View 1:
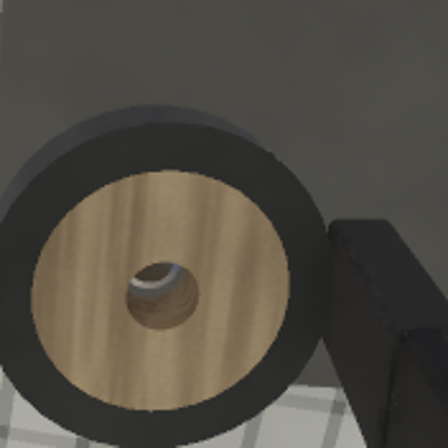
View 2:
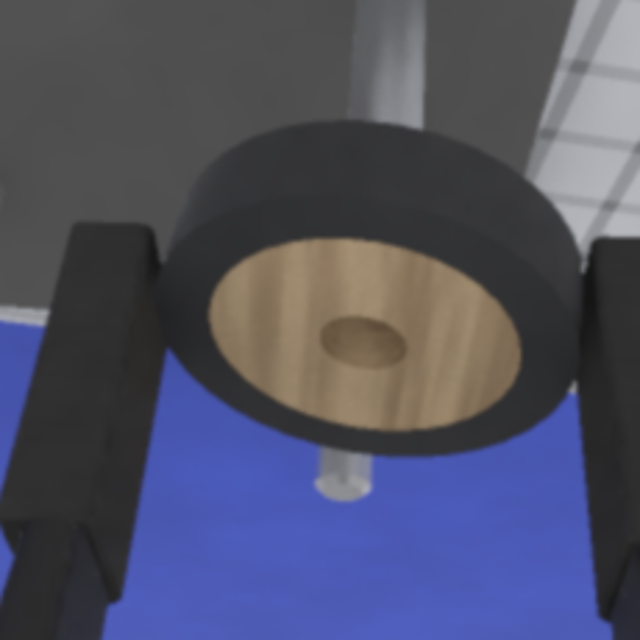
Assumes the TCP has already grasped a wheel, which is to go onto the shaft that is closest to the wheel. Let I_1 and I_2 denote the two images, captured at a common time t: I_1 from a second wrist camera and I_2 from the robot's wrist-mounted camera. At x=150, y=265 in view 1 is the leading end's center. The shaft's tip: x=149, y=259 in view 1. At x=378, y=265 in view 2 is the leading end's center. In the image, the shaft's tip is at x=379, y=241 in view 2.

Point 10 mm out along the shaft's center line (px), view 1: x=152, y=278
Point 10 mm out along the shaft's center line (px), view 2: x=375, y=312
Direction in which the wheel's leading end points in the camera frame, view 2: [0.16, -0.75, 0.64]
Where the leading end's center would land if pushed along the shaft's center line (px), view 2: x=379, y=241
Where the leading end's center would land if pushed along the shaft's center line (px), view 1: x=149, y=259
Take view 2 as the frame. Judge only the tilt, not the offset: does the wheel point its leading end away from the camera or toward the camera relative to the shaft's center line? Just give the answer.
Away
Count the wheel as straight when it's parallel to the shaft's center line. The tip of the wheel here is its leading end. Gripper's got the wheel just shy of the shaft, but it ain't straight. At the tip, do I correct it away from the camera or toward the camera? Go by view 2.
Toward
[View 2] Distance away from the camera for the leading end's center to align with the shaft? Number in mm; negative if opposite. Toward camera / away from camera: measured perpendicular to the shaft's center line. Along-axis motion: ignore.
0.0
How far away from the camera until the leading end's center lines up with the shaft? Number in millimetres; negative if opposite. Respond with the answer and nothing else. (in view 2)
0.0
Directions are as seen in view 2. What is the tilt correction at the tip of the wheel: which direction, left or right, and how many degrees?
Left, 6°
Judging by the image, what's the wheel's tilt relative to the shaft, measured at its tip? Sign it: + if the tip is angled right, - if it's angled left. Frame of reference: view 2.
6°
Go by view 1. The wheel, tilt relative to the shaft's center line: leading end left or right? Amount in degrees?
Left, 5 deg
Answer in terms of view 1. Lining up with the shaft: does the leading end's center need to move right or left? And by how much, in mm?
Right, 0.1 mm
